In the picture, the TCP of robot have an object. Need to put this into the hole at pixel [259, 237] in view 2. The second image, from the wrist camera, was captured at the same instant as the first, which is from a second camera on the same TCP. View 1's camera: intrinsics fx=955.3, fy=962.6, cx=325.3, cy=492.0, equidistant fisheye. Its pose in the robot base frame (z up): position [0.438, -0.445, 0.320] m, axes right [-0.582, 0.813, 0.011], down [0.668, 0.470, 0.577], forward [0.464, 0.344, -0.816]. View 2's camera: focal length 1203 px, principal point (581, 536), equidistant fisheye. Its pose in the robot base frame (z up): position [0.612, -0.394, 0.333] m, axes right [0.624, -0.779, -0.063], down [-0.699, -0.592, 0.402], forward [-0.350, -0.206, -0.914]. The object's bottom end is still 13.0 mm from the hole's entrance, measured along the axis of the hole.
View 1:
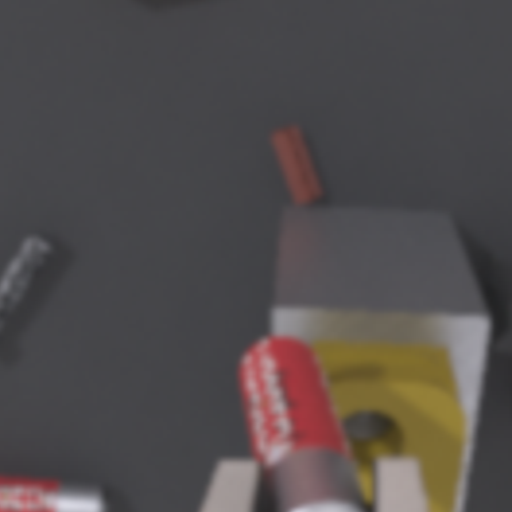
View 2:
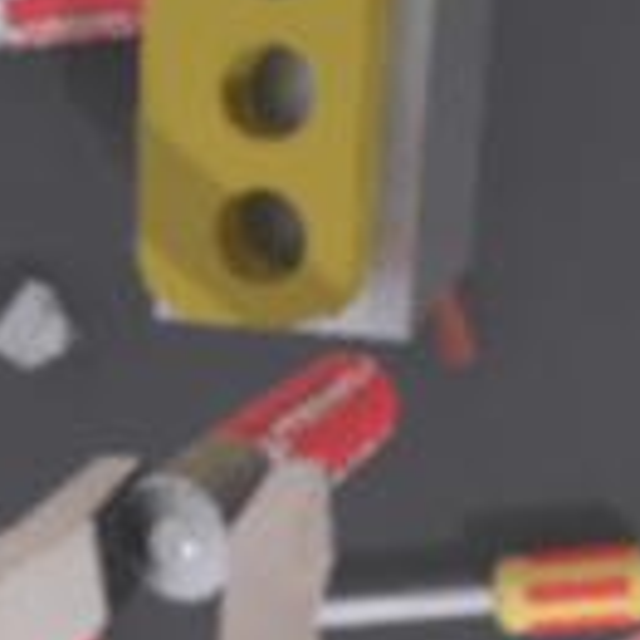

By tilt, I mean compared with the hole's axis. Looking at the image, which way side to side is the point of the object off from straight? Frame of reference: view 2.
Right

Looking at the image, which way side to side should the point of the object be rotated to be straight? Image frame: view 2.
Left

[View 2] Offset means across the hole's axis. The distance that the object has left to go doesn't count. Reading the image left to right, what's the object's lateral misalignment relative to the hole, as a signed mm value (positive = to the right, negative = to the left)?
+20 mm

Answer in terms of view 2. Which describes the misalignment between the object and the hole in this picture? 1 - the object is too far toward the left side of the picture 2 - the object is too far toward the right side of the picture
2

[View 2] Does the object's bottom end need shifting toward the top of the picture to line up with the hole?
yes

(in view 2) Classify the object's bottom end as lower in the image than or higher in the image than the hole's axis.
lower

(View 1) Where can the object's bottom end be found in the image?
(280, 371)

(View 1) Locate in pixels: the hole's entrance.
(367, 442)

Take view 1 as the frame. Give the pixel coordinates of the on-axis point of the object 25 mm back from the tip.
(295, 427)

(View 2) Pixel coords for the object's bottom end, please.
(349, 401)

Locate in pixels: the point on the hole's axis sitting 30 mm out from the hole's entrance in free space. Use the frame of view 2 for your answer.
(204, 269)

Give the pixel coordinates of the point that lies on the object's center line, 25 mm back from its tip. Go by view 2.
(292, 445)

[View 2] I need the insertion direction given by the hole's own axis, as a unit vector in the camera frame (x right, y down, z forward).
[0.06, -0.40, 0.91]

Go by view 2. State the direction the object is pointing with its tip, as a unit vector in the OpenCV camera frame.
[0.21, -0.39, 0.90]

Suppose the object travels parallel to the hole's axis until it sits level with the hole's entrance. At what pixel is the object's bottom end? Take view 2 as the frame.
(366, 381)

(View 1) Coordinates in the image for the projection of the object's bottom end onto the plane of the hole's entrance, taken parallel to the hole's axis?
(282, 346)

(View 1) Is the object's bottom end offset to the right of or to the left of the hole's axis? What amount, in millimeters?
21 mm left

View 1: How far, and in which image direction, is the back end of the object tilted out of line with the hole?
9° to the right
